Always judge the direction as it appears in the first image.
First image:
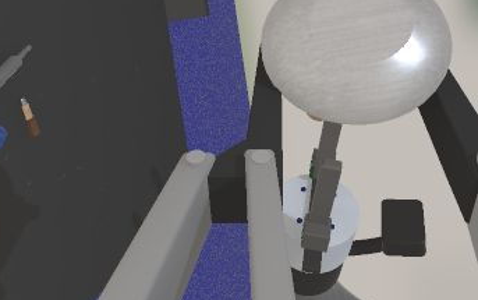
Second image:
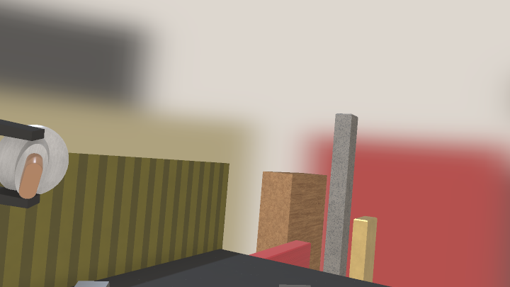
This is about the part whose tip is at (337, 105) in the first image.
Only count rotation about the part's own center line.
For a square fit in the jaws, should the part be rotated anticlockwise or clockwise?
clockwise

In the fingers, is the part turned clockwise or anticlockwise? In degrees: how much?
11 deg anticlockwise
